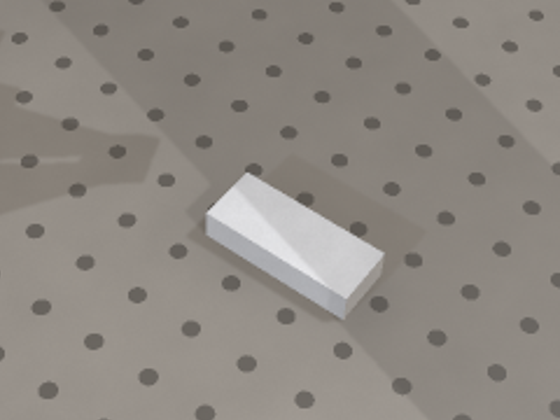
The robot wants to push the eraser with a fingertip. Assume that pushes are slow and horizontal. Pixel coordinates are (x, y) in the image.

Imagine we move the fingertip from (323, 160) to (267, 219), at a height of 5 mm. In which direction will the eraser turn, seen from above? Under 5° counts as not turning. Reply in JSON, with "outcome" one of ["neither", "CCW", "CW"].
{"outcome": "CCW"}
